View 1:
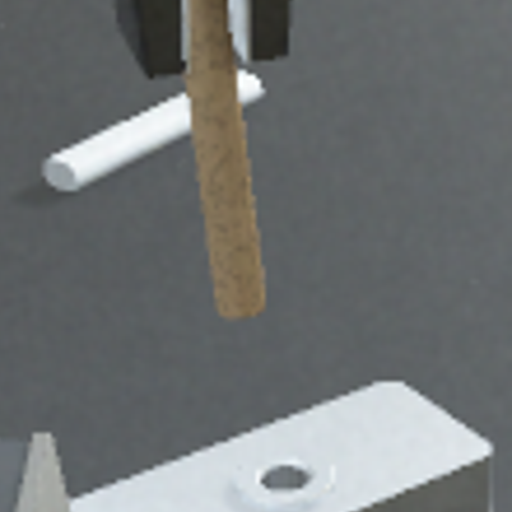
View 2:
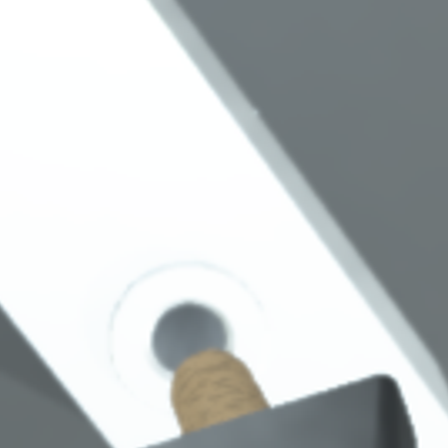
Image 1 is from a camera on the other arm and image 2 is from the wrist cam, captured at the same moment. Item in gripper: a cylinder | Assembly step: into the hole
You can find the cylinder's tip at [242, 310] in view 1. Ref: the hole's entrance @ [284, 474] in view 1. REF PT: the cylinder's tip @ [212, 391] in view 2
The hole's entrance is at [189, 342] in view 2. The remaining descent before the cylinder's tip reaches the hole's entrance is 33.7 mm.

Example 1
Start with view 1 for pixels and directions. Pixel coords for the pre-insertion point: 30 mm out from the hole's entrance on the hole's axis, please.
[277, 331]
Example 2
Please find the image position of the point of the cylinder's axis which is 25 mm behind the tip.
[224, 175]
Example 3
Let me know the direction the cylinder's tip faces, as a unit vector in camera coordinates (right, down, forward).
[0.12, 0.88, 0.46]
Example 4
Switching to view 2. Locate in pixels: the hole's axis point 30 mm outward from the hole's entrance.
[199, 436]
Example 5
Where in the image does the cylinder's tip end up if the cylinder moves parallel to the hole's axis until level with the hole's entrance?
[199, 291]
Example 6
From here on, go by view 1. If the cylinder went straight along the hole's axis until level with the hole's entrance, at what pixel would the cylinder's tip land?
[252, 471]
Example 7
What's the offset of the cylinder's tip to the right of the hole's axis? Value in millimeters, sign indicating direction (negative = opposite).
-6.0
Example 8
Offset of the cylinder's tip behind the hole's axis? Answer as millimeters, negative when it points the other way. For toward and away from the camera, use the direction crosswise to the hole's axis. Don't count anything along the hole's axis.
1.7
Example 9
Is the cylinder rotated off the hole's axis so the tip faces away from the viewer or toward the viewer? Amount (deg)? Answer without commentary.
5° toward
